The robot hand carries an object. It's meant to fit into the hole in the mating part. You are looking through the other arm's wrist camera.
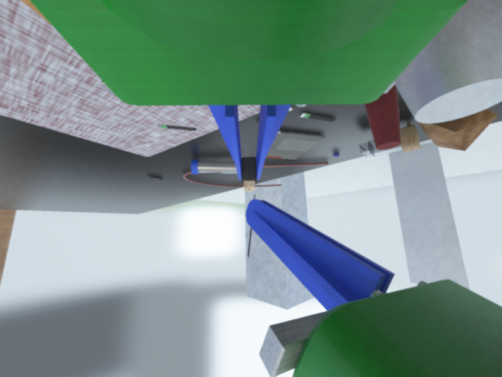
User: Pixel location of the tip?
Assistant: (254, 194)
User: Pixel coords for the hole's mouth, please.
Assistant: (249, 189)
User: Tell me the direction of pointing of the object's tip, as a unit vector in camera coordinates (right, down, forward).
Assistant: [0.11, -0.99, 0.10]
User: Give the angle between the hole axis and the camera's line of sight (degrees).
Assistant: 79
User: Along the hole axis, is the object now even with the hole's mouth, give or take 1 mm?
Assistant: no
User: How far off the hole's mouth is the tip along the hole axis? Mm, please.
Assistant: 5 mm
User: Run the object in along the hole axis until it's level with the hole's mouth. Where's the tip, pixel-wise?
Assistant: (254, 187)
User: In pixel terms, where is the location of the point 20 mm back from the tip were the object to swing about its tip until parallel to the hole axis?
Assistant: (255, 220)
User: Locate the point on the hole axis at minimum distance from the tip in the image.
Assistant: (249, 195)
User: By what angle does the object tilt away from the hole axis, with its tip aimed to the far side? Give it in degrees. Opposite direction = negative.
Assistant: -5
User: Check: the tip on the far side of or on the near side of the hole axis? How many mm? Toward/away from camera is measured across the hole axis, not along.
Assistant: Hard to tell from this view: somewhere between 14 mm to the near side and 4 mm to the far side. I'd look again from closer, or from another side.
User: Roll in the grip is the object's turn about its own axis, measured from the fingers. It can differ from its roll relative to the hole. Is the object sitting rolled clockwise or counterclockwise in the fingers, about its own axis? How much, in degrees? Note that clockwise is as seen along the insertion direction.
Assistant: Can't tell exactly from this view: probably between 9 degrees counterclockwise and 57 degrees counterclockwise. I'd look again from closer, or from another side.
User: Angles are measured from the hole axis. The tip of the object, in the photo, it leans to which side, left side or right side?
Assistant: right
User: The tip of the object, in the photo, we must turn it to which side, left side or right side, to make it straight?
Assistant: left
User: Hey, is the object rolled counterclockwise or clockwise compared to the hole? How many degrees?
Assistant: Hard to tell from this view: somewhere between 22 degrees clockwise and 26 degrees counterclockwise. A closer look or another angle would help.
